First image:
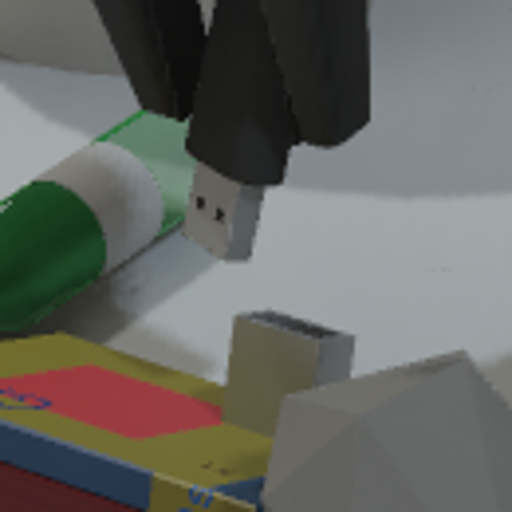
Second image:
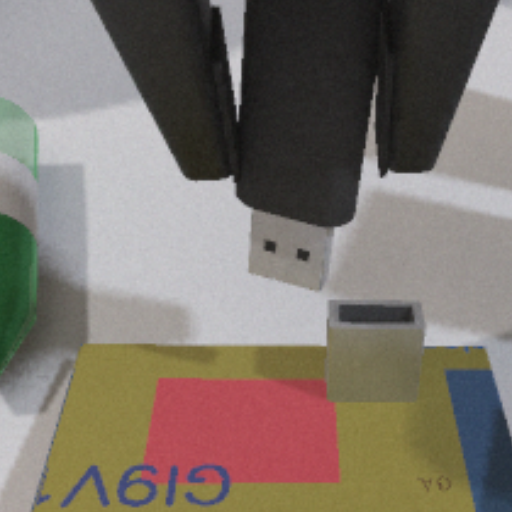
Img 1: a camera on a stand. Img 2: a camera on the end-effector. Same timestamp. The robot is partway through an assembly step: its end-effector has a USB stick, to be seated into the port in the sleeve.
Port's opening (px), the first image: [295, 325]
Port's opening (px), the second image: [376, 314]
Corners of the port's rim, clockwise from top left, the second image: [337, 305], [412, 305], [415, 323], [339, 322]
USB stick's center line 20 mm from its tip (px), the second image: [300, 154]
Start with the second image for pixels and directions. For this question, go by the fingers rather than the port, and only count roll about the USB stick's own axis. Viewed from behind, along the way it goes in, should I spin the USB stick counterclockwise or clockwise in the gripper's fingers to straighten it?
counterclockwise
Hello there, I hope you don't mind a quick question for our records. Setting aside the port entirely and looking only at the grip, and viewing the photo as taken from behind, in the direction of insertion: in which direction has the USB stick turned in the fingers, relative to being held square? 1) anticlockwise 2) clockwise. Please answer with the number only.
2
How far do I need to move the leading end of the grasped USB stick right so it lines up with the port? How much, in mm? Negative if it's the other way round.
14.6
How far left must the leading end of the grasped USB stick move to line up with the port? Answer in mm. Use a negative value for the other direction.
-14.6
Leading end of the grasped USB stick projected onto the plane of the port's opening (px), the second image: [288, 317]
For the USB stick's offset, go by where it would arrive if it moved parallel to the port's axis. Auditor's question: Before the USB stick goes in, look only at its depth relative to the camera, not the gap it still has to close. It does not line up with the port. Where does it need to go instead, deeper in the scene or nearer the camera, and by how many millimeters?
Deeper in the scene, 2.3 mm
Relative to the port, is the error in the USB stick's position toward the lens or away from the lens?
Toward the lens
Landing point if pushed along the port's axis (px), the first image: [208, 301]
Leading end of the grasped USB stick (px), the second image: [287, 276]
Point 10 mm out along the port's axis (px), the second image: [380, 261]
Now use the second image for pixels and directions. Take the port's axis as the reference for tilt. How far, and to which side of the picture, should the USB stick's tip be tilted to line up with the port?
5.4° to the right
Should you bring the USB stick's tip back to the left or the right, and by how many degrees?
The right, 5.4°
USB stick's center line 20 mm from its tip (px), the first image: [244, 113]
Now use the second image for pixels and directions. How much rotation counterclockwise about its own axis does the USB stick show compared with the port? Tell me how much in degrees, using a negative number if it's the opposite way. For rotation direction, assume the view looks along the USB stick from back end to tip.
-18.6
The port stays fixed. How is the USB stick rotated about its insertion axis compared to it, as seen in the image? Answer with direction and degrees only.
clockwise 18.6 degrees
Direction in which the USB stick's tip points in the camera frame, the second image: [-0.16, 0.74, 0.65]
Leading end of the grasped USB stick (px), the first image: [215, 248]
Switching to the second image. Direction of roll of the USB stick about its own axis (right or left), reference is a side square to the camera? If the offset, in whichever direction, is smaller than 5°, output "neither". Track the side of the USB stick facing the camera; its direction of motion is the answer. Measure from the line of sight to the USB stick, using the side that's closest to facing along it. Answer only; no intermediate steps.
Left
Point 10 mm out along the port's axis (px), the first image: [303, 257]
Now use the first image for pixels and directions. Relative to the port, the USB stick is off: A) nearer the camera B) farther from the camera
B
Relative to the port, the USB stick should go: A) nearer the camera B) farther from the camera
A
